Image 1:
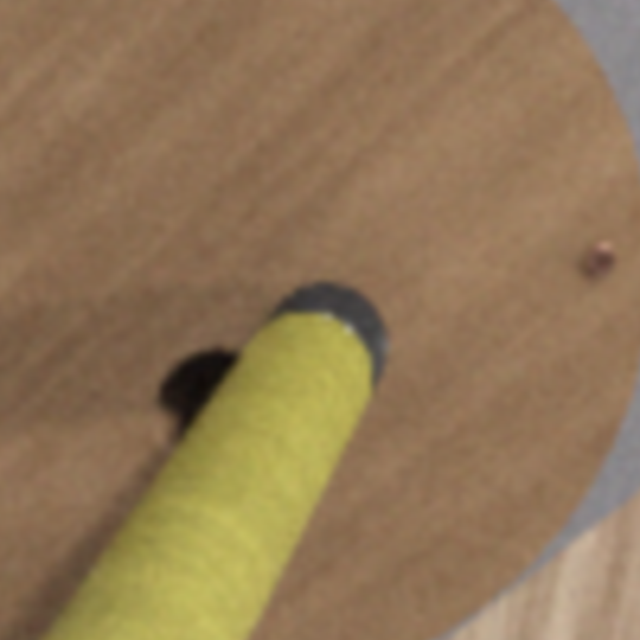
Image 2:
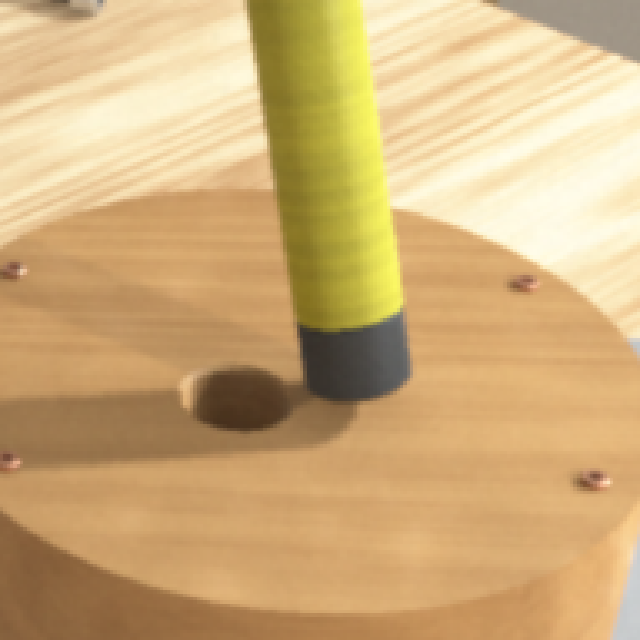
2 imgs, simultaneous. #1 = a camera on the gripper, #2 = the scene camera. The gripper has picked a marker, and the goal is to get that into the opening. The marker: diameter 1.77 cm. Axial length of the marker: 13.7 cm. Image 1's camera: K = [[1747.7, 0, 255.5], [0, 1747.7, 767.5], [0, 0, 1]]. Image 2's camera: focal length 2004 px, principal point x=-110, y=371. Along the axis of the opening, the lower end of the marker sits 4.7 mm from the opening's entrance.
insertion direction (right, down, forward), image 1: [-0.07, -0.57, 0.82]
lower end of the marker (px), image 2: x=359, y=383
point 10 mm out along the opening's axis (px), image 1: x=221, y=439

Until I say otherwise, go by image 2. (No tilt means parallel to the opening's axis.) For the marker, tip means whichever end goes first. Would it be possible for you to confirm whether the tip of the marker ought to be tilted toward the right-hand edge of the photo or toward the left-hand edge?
It ought to be tilted toward the left-hand edge.
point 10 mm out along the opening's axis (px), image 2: x=241, y=349
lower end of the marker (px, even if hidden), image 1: x=328, y=341

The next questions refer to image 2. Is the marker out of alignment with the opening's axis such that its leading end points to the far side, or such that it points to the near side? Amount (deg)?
11° to the near side

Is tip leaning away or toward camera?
toward
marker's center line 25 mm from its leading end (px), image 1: x=289, y=407
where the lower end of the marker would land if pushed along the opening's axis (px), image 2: x=355, y=405
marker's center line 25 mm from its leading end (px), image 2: x=338, y=244
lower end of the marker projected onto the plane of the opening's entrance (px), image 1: x=325, y=329
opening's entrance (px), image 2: x=236, y=397
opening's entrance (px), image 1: x=217, y=411

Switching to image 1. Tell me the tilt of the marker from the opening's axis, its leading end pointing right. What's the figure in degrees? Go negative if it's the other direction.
17

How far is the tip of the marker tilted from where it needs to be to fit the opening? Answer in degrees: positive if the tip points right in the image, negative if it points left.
+17°
